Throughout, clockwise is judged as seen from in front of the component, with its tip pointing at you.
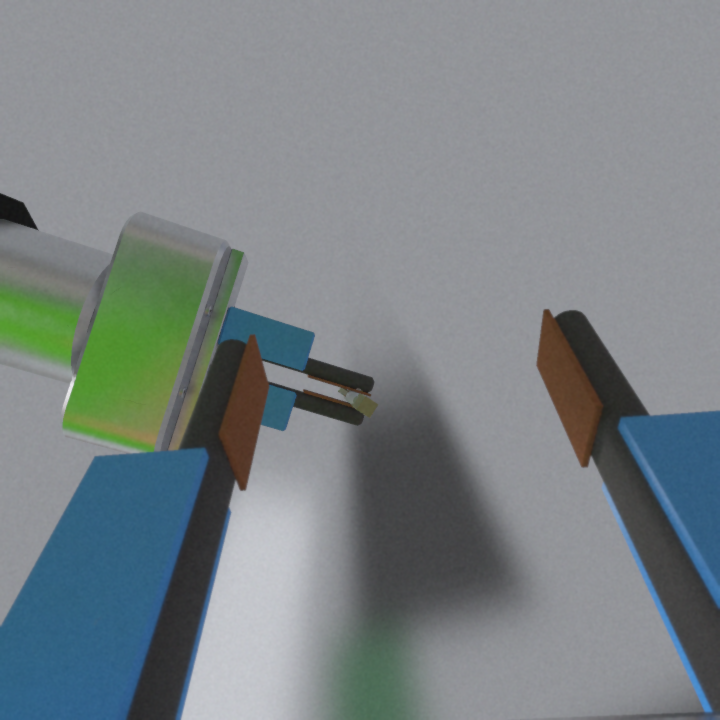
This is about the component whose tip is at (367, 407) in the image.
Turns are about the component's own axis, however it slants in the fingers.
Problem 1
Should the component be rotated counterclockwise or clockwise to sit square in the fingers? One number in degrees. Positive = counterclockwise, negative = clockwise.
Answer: 16
